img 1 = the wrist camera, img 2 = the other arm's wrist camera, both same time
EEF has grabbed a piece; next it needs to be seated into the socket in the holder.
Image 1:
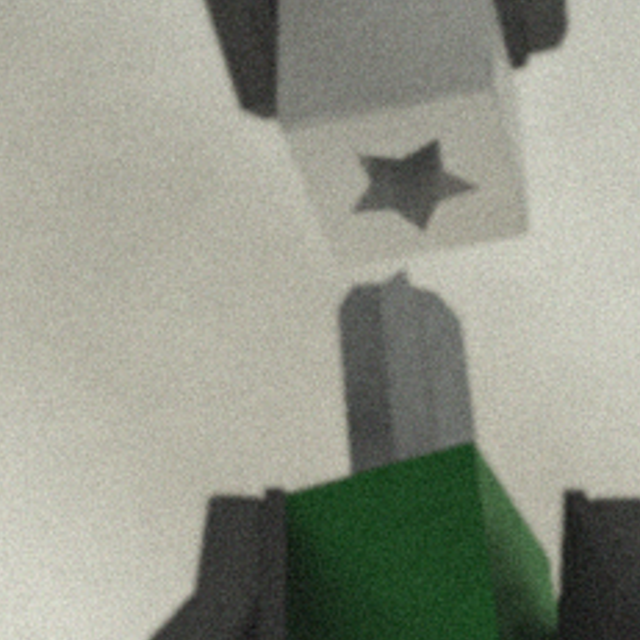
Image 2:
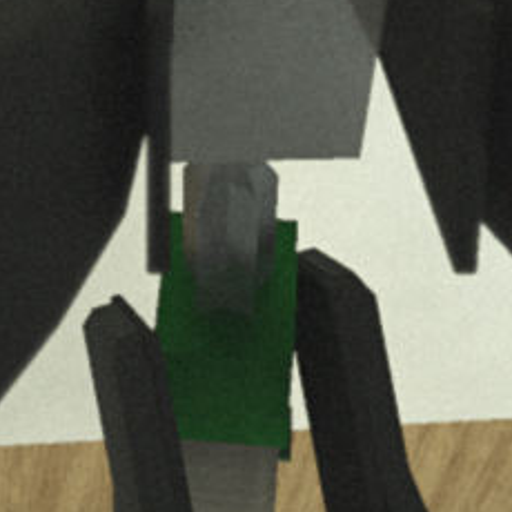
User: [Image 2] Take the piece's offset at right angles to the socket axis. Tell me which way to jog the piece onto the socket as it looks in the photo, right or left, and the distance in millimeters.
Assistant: Right, 1.5 millimeters
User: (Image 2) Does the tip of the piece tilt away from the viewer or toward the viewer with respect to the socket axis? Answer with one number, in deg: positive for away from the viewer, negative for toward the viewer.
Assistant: -3
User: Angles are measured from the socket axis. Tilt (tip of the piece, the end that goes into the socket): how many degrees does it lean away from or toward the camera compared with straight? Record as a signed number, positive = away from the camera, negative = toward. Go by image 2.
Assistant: -3°
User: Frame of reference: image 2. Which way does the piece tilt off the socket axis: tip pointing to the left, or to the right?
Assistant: left
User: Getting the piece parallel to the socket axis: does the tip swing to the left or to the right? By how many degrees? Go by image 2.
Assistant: right, 2°
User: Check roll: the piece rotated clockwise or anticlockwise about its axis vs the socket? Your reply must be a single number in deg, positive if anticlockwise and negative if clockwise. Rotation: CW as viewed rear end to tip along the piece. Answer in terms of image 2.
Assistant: 8
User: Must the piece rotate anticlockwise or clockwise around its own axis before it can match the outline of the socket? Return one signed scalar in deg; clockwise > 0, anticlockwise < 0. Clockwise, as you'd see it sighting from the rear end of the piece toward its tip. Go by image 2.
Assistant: 8
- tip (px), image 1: (391, 296)
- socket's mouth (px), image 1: (409, 185)
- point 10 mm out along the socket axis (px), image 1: (414, 299)
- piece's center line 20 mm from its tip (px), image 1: (418, 565)
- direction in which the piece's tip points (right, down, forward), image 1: [-0.05, -0.84, 0.54]
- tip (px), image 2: (229, 165)
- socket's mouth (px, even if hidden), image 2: (255, 89)
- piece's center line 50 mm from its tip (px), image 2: (224, 453)
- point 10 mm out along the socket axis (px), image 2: (248, 171)
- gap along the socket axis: 9.3 mm
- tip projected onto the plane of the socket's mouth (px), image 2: (235, 89)
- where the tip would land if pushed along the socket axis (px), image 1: (387, 190)
